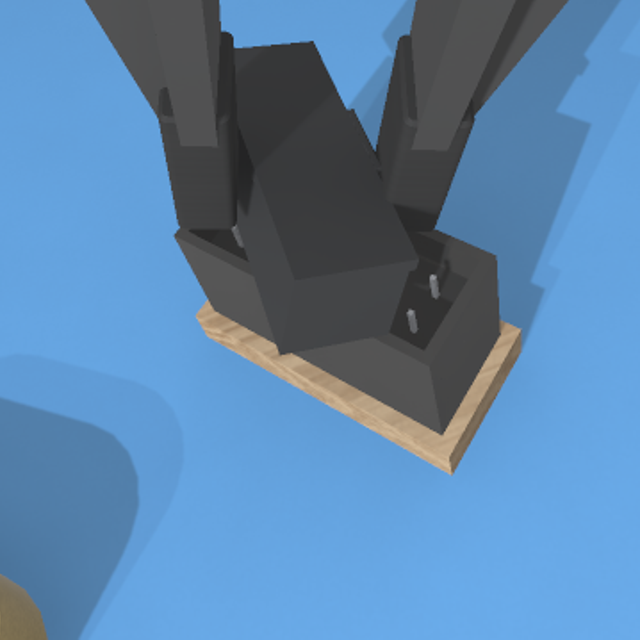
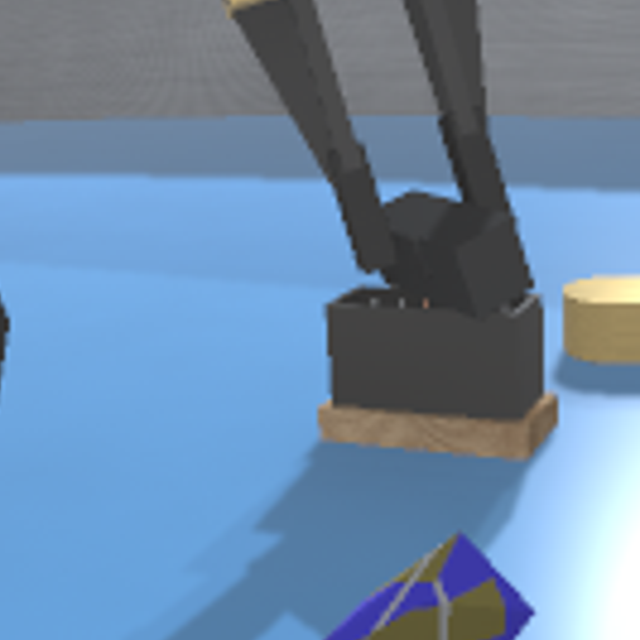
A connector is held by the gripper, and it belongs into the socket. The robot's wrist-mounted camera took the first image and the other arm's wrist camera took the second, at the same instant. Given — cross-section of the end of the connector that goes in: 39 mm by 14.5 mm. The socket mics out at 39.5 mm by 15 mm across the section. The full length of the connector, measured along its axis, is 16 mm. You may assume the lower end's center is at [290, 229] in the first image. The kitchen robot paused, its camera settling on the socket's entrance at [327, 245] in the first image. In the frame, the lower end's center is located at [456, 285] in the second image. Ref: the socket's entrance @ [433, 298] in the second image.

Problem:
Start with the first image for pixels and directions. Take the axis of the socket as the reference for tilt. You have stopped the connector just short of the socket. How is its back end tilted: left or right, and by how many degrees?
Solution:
Right, 19°
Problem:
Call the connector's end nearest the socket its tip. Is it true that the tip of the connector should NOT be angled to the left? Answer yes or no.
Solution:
yes
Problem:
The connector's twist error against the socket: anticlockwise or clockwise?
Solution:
The twist error is clockwise.
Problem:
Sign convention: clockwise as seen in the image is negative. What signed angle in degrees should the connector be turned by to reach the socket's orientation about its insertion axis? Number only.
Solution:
39
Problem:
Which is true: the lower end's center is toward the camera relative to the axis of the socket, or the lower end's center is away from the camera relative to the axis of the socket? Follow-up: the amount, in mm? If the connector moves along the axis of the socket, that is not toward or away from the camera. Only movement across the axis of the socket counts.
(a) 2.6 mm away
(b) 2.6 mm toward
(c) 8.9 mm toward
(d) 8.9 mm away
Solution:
a
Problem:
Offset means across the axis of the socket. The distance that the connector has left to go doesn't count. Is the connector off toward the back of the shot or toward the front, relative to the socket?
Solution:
Toward the back
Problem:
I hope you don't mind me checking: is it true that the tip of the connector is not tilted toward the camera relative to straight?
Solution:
No
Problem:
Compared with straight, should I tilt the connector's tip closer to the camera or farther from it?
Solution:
Farther from the camera.
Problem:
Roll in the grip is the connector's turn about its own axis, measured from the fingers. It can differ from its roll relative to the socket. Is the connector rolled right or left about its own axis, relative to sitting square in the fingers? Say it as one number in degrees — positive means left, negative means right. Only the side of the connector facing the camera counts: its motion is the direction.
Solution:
-16
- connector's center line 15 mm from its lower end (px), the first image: [303, 153]
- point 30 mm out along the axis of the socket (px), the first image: [283, 103]
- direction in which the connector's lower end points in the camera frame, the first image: [-0.12, 0.70, 0.70]
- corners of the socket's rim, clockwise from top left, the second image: [334, 302], [363, 286], [533, 295], [511, 312]
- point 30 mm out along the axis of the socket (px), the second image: [427, 158]
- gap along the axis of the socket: 2.7 mm
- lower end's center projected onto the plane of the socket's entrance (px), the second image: [456, 298]
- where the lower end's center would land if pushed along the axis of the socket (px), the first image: [294, 240]
